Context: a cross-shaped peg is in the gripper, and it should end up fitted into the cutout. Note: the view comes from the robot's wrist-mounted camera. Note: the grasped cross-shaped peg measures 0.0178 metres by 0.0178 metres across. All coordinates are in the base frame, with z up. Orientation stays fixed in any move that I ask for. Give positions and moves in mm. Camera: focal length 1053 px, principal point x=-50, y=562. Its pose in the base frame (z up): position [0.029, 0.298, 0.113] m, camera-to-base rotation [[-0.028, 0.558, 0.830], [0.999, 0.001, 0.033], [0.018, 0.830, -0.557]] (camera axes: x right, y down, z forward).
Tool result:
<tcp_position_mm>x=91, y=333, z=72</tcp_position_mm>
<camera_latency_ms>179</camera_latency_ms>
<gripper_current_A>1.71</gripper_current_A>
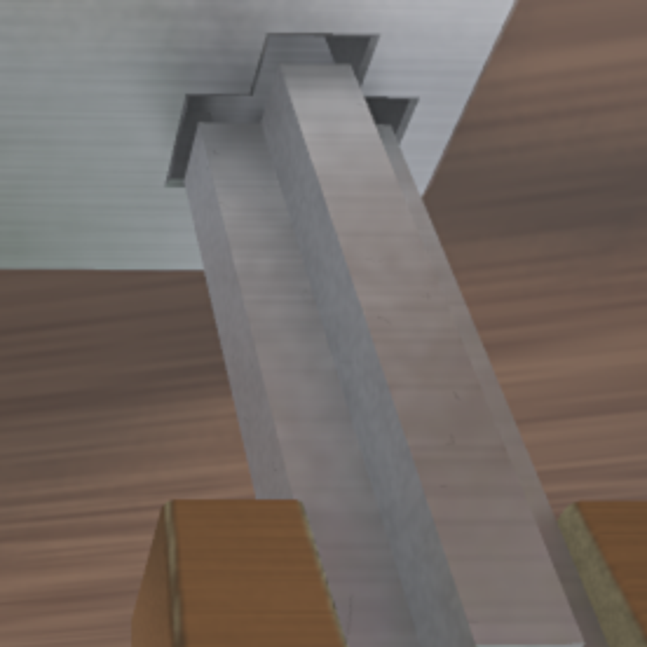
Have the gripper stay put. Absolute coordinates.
x=91, y=333, z=72

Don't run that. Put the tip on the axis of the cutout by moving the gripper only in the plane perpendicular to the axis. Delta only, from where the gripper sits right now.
x=-1, y=0, z=0

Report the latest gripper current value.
1.71 A
